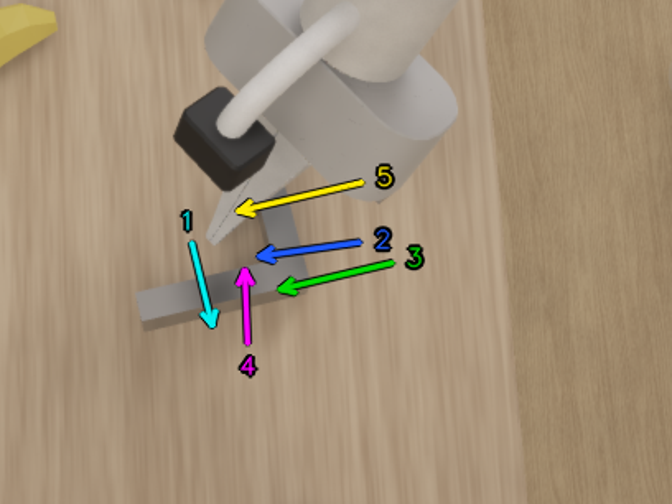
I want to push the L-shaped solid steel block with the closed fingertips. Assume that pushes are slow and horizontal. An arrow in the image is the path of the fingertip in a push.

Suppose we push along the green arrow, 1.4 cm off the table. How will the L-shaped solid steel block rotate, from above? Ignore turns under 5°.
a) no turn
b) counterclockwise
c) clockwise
c
